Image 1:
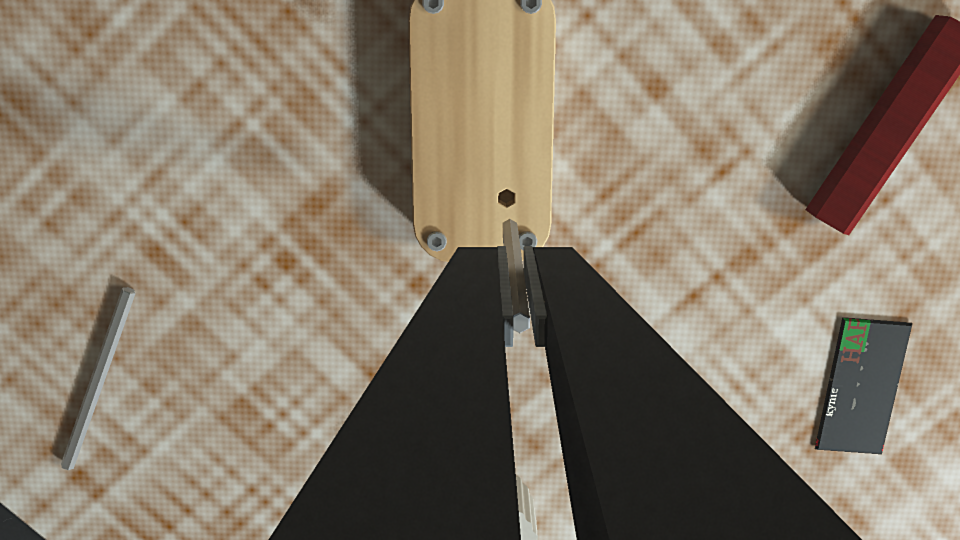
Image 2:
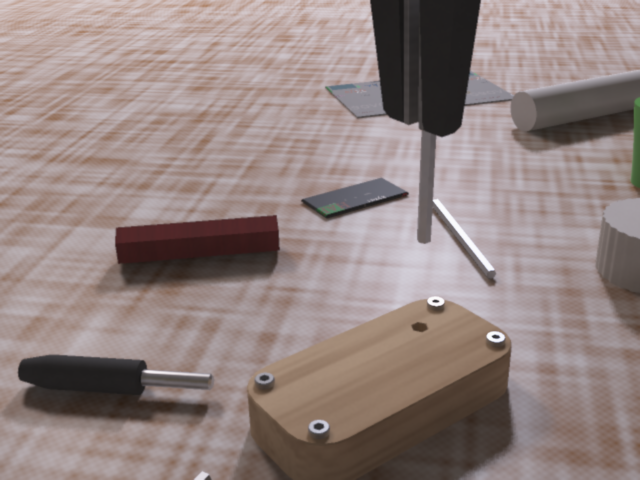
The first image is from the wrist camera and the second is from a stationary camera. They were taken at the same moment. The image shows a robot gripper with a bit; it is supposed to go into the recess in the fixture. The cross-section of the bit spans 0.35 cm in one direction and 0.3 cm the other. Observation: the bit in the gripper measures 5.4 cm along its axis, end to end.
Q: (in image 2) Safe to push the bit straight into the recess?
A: Yes. It's lined up and straight, so slide it straight in.
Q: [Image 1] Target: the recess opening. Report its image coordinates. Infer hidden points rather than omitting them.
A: [506, 198]
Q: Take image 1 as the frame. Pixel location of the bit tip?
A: [509, 226]
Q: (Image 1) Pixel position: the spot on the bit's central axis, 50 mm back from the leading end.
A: [519, 314]
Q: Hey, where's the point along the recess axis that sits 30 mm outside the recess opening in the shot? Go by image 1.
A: [510, 233]
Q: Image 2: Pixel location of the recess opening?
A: [419, 327]
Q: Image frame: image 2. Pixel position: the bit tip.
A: [423, 241]
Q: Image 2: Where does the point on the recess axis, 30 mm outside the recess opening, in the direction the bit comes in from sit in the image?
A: [424, 219]
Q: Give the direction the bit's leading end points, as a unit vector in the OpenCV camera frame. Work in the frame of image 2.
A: [0.01, 0.89, 0.45]
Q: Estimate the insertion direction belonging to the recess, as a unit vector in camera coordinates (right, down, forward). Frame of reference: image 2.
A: [0.02, 0.89, 0.45]
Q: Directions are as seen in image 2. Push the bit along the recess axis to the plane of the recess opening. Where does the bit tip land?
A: [420, 326]
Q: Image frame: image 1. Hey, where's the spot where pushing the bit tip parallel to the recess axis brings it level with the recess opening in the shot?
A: [506, 198]
